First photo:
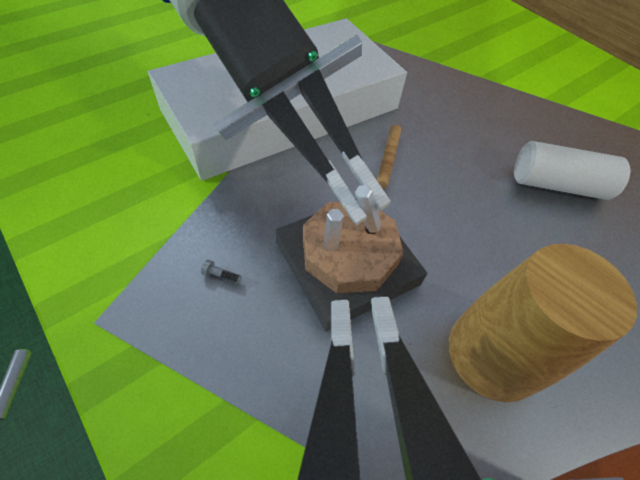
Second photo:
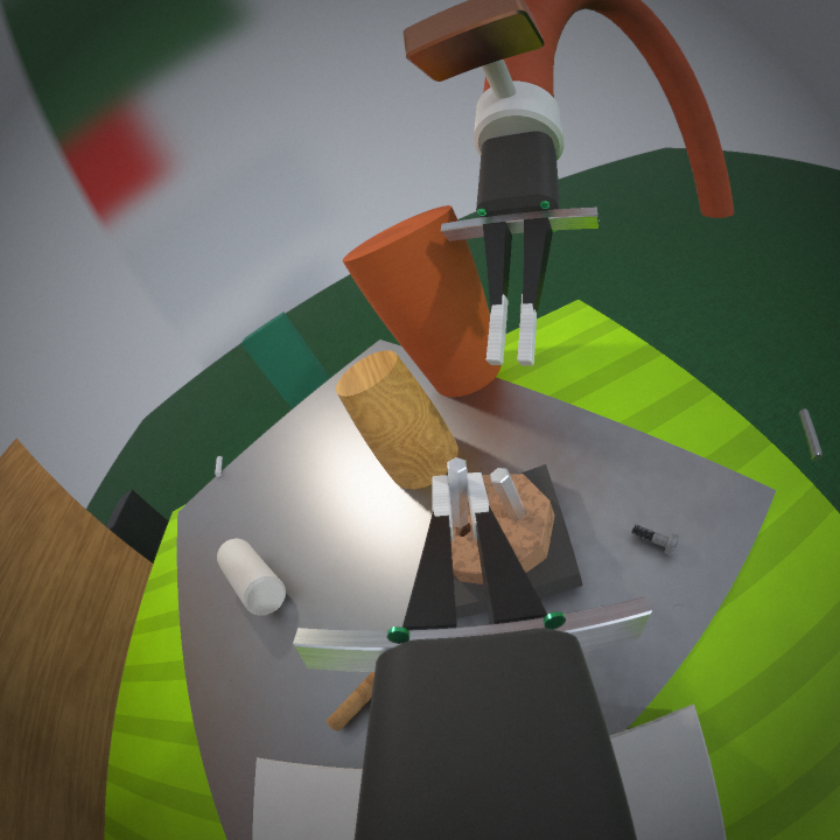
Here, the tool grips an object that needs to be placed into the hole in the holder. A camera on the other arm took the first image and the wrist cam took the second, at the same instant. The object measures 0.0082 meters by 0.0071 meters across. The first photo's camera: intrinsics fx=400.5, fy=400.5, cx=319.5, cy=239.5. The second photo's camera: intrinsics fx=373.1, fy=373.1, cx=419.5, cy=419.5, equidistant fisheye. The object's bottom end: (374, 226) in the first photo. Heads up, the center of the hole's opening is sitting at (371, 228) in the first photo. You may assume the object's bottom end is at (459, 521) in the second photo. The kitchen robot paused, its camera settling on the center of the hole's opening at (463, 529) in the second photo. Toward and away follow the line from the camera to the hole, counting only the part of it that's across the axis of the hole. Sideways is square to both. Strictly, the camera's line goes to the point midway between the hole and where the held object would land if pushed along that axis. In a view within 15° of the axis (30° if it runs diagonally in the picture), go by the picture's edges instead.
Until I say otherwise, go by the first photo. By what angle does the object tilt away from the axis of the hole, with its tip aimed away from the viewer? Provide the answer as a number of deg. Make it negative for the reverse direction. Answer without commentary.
14

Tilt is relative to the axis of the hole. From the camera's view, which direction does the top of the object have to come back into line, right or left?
Right

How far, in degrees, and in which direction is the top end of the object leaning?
15° to the left

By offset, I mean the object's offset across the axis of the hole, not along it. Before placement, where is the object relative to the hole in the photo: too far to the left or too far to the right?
It's too far to the right.
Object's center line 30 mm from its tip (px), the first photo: (365, 199)
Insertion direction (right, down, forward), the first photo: [-0.06, 0.55, 0.83]
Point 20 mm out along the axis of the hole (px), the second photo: (445, 505)
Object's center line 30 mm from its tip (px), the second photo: (457, 477)
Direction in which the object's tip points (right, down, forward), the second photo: [0.10, 0.77, 0.63]
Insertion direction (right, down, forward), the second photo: [0.44, 0.70, 0.56]
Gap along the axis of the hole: 4.1 mm
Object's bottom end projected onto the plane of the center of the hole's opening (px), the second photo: (462, 526)
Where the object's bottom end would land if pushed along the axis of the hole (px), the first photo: (372, 231)

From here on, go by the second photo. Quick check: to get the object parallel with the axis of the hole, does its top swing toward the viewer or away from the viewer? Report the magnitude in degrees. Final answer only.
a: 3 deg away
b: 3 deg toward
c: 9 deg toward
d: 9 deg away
d

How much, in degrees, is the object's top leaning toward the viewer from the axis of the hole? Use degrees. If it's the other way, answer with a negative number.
9
